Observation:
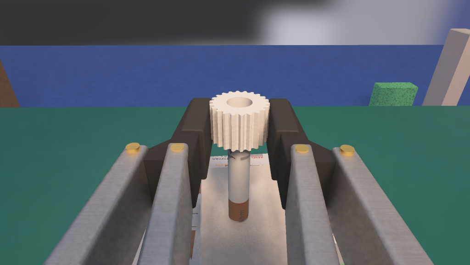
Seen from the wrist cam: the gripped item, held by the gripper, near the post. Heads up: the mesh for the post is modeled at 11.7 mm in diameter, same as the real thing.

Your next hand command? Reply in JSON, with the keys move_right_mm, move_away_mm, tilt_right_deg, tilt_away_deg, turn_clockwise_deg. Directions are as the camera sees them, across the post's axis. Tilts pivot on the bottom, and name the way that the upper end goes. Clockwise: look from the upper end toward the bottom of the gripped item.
{"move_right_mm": 0.0, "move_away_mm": 0.0, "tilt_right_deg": 0, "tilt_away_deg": 0, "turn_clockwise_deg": 0}
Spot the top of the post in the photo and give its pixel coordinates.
[239, 148]
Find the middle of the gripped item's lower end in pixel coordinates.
[239, 136]
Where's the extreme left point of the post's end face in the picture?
[230, 148]
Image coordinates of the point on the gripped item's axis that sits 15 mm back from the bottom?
[239, 108]
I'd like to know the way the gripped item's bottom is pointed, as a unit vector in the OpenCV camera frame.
[0.00, 0.87, 0.50]
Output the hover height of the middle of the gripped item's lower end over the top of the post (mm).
7.1 mm
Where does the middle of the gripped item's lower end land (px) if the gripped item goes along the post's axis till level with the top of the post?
[239, 148]
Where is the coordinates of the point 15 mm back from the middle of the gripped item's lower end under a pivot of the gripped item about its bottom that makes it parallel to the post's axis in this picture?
[239, 108]
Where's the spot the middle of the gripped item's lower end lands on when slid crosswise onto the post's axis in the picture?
[239, 136]
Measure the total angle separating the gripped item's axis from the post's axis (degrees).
0°
